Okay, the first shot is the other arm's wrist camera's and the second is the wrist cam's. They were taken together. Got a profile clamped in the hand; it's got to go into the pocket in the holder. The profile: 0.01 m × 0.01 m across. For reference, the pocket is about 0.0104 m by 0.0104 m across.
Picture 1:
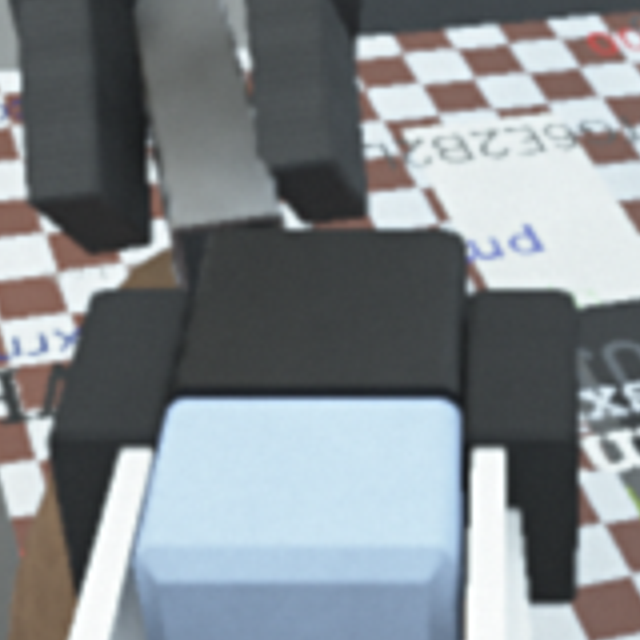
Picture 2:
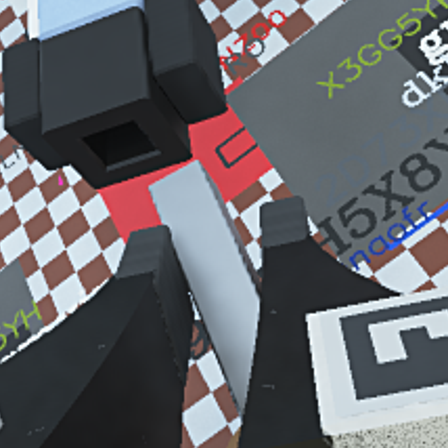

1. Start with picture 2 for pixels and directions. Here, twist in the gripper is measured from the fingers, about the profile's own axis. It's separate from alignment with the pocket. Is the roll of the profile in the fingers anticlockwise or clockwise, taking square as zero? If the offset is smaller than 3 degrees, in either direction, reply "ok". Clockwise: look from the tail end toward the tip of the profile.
Anticlockwise
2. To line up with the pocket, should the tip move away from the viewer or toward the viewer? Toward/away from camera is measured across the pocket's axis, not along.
Away
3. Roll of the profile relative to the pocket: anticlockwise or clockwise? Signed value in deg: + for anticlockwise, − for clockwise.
-1
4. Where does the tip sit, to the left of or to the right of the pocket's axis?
Right
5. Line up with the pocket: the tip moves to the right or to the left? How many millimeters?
10.4 mm left
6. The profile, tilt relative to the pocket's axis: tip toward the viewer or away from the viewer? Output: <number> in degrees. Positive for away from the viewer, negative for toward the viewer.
6
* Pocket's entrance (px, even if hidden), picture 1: (343, 335)
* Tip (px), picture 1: (233, 267)
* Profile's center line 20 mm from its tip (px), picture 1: (206, 153)
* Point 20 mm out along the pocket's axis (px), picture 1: (359, 208)
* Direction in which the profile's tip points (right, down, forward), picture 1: [0.24, 0.61, -0.76]
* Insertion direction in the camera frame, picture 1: [0.00, 0.61, -0.79]
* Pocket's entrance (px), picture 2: (119, 146)
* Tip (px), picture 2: (183, 187)
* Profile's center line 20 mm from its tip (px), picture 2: (223, 279)
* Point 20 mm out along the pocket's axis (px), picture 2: (128, 242)
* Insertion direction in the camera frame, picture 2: [-0.13, -0.86, 0.49]
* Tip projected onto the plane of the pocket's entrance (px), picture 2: (176, 131)
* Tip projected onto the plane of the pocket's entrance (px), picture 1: (217, 346)
